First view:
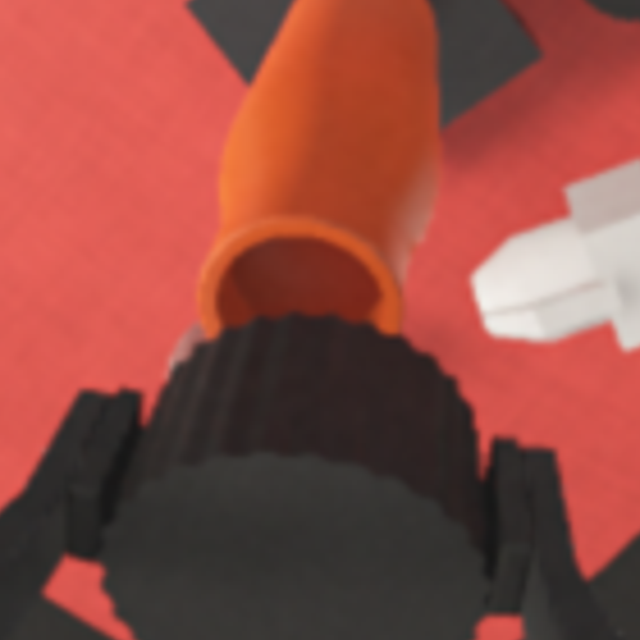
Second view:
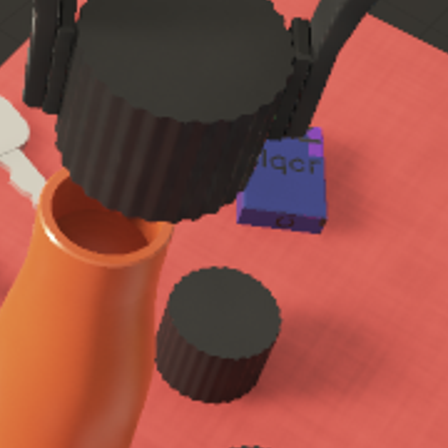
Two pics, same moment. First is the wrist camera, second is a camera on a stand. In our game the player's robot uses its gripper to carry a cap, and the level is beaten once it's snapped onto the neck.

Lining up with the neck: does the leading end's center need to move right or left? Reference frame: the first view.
left
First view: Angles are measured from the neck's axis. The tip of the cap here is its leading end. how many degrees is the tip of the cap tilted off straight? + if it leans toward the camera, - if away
+2°
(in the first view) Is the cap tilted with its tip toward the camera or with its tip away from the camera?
It's tilted 2° with its tip toward the camera.
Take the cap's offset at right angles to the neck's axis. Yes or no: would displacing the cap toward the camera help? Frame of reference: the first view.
Yes
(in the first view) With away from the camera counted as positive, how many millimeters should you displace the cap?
-3.4 mm
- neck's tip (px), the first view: [299, 308]
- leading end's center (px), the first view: [314, 443]
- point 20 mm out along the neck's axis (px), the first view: [277, 402]
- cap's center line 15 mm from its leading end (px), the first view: [299, 543]
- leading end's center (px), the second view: [154, 142]
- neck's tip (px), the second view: [107, 210]
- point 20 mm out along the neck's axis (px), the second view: [129, 124]
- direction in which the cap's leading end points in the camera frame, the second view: [-0.06, 0.55, 0.83]
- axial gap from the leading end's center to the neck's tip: 20.7 mm
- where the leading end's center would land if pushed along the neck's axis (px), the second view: [130, 230]
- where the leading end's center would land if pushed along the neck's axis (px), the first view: [331, 341]
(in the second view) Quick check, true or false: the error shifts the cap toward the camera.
True
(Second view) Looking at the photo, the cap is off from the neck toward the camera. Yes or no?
Yes
